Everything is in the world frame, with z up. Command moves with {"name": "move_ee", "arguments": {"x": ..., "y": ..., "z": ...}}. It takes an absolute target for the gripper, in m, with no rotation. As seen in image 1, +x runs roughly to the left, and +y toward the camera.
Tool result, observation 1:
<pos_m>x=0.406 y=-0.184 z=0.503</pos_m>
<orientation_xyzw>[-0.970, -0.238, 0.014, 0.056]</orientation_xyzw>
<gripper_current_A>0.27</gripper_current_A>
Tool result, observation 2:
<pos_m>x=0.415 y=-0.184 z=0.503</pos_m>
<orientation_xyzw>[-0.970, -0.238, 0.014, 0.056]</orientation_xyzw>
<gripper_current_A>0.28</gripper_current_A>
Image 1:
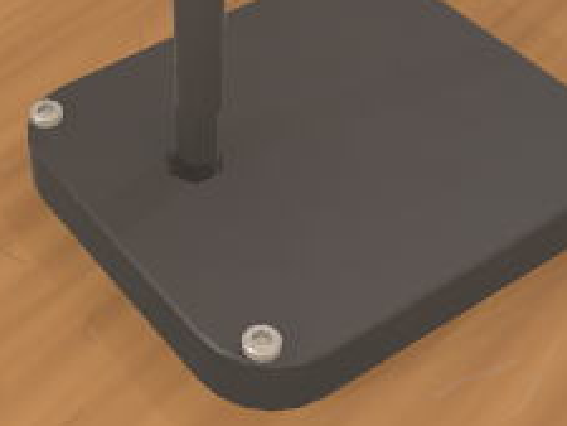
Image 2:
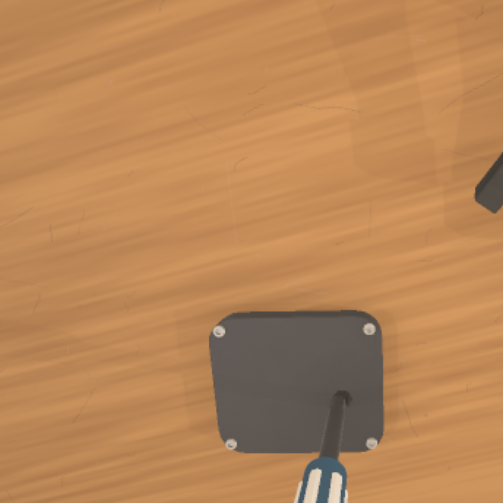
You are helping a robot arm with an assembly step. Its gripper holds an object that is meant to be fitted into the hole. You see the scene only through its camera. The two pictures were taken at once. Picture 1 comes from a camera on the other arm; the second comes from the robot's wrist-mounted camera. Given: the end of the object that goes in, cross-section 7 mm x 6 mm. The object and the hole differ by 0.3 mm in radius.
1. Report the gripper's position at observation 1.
x=0.406 y=-0.184 z=0.503
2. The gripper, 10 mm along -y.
{"name": "move_ee", "arguments": {"x": 0.415, "y": -0.194, "z": 0.503}}
